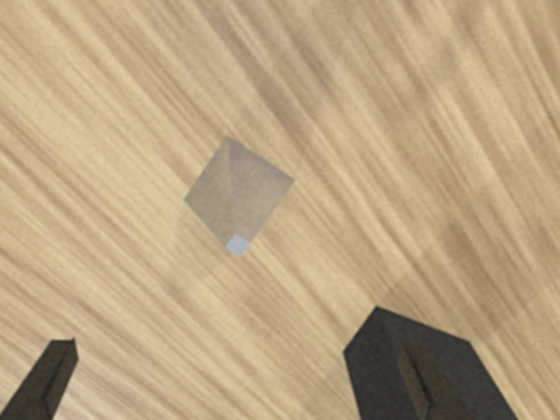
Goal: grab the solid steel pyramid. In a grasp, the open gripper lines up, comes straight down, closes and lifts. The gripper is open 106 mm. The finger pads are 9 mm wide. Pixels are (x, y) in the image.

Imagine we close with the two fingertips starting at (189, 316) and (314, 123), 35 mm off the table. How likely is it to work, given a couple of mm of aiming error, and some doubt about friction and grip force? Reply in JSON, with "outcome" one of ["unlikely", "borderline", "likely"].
{"outcome": "likely"}
